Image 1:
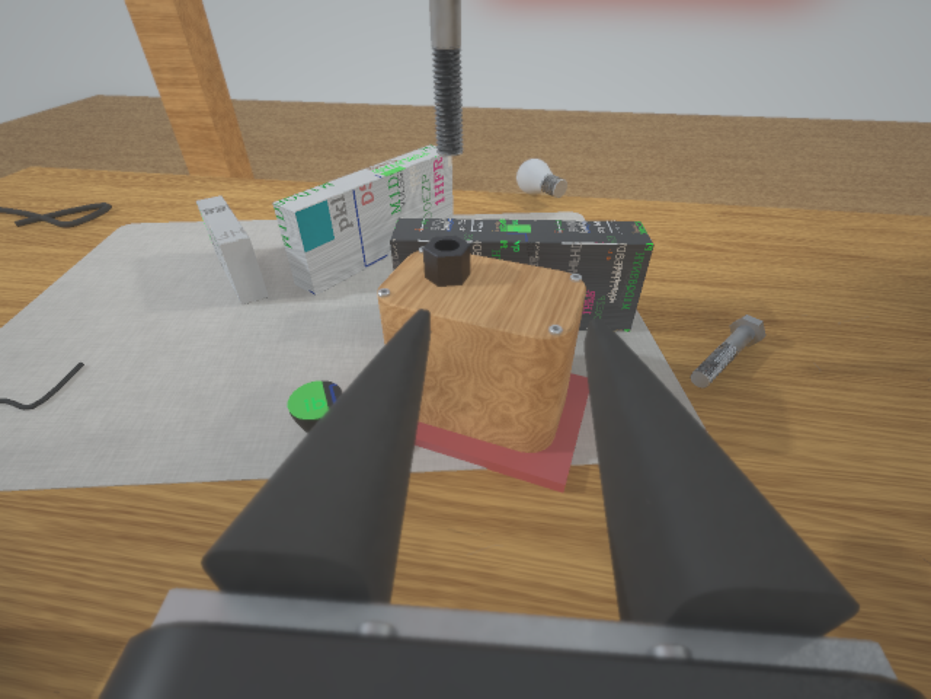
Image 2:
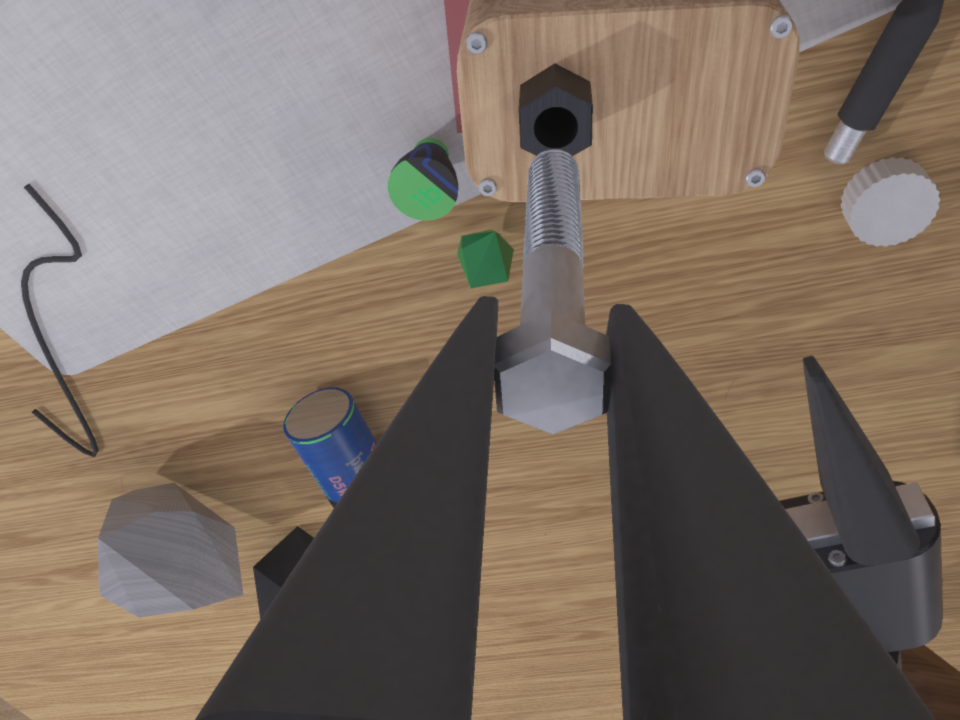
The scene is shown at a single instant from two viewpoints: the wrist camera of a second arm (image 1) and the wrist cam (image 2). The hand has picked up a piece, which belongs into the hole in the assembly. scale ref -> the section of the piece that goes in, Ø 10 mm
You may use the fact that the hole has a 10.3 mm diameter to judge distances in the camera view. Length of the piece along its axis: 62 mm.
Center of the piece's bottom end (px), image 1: (449, 152)
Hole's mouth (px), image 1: (446, 245)
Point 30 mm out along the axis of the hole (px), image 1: (444, 169)
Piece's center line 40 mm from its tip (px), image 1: (445, 19)
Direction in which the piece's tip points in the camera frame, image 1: [0.01, 0.77, 0.64]
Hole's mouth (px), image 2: (555, 128)
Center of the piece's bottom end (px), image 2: (553, 171)
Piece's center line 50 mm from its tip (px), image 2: (552, 336)
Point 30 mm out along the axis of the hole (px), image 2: (557, 193)
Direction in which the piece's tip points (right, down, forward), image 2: [0.07, -0.66, 0.75]
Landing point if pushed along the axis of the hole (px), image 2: (552, 99)
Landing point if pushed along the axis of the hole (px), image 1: (452, 237)
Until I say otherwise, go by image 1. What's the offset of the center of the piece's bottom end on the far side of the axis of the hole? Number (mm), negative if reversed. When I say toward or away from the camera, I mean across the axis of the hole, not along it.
+7
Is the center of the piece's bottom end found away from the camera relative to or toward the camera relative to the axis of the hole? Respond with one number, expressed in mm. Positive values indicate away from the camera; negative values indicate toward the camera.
+7
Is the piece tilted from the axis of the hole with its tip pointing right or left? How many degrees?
0°
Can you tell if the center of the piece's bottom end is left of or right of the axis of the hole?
Right
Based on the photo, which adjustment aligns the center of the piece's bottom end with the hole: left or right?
Left
